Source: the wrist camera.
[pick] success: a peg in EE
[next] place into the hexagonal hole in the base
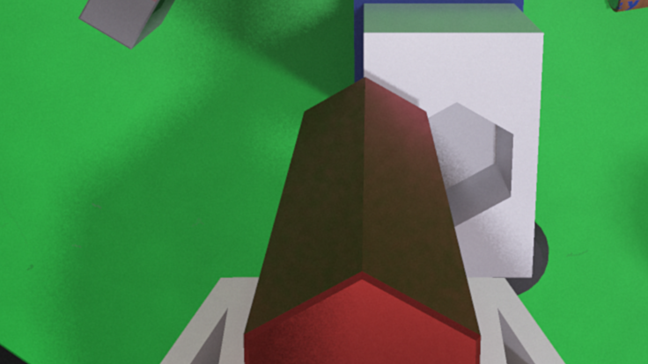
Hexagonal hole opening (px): [455, 165]
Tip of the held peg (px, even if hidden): [365, 144]
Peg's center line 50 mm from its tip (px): [364, 235]
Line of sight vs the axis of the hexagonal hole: 18°
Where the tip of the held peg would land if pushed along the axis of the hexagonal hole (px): [365, 126]
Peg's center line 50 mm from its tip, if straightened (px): [366, 241]
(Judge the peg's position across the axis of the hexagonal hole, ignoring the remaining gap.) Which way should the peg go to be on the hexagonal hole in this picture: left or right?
right
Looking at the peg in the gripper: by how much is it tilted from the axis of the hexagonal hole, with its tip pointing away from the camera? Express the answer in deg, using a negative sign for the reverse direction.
1
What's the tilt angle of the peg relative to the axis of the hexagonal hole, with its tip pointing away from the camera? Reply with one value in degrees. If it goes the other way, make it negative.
1
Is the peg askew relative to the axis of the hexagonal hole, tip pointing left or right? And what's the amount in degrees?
0°
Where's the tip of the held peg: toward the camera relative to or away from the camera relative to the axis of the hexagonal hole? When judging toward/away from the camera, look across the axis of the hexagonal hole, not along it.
Toward
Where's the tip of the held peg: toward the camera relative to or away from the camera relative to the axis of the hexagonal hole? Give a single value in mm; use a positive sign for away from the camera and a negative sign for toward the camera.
-11.6
